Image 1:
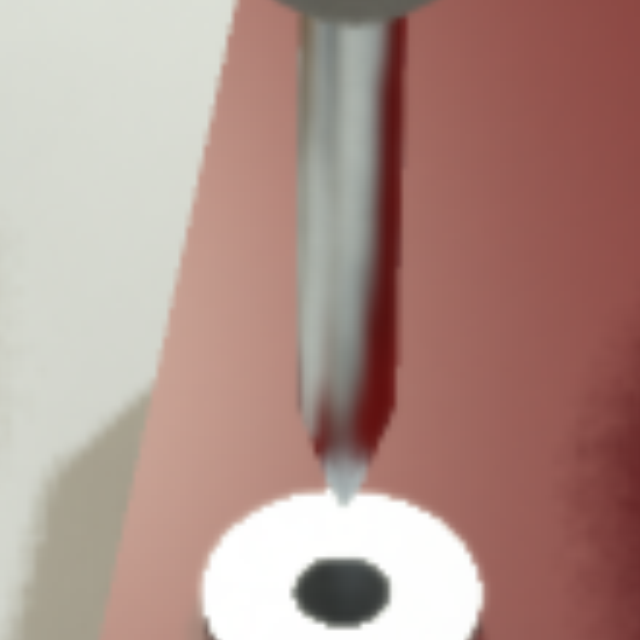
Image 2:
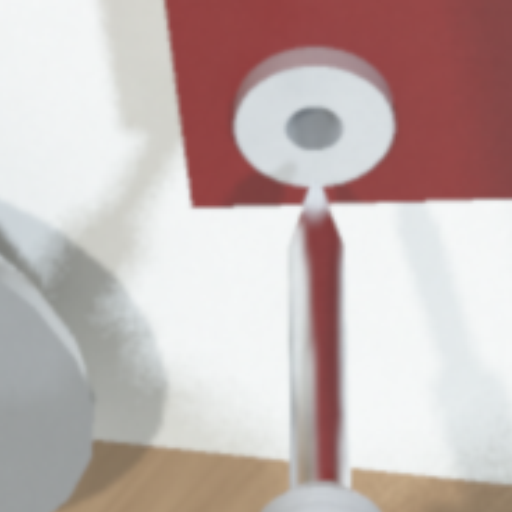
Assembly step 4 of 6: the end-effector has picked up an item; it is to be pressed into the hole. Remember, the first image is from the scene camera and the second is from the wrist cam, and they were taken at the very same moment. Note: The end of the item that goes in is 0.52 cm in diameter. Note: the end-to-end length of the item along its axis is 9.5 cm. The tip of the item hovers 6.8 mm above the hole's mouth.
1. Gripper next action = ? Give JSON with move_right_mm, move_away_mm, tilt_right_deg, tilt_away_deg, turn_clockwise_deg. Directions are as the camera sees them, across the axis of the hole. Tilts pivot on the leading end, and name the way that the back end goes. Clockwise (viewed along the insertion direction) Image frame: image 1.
{"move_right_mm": 0.0, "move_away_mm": 0.1, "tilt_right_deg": 0, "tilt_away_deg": 0, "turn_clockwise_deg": 0}
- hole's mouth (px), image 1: (341, 591)
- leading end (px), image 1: (344, 504)
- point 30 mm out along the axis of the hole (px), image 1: (348, 174)
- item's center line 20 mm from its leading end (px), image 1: (349, 223)
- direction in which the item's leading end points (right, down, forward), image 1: [-0.01, 0.72, 0.69]
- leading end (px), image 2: (315, 184)
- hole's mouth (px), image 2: (314, 128)
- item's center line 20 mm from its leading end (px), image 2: (318, 357)
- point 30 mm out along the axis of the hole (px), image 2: (318, 387)
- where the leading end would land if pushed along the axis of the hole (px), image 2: (314, 129)
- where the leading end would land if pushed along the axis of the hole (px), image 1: (342, 592)
